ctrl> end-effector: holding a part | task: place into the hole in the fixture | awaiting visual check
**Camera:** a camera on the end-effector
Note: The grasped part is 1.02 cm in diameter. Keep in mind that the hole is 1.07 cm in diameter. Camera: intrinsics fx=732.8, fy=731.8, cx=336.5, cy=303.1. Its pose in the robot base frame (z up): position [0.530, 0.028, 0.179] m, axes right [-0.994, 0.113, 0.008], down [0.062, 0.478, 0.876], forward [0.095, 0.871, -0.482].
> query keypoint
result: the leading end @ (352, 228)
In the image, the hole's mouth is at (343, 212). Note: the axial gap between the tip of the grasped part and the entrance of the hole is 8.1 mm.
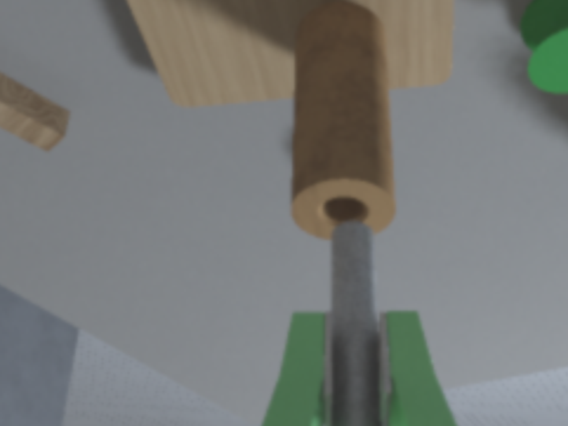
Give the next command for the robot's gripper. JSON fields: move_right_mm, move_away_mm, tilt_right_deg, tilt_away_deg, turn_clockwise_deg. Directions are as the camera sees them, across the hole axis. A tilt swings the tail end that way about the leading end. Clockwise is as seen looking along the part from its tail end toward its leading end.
{"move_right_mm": -2.1, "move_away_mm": 4.5, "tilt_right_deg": 0, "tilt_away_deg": 0, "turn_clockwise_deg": 0}
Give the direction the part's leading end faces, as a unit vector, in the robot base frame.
[0.00, 0.00, -1.00]
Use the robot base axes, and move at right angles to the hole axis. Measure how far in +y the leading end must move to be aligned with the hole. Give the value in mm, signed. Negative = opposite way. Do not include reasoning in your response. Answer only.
4.3
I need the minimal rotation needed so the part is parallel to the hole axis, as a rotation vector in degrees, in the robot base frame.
[0, 0, 0]
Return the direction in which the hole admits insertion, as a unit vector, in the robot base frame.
[0.00, 0.00, -1.00]
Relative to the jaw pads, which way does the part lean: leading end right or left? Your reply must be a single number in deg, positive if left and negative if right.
0
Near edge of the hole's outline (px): (342, 199)
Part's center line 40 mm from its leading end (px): (355, 383)
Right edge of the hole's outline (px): (364, 211)
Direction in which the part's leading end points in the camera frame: [-0.01, -0.88, 0.48]
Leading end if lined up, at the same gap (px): (343, 239)
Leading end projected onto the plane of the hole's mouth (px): (351, 201)
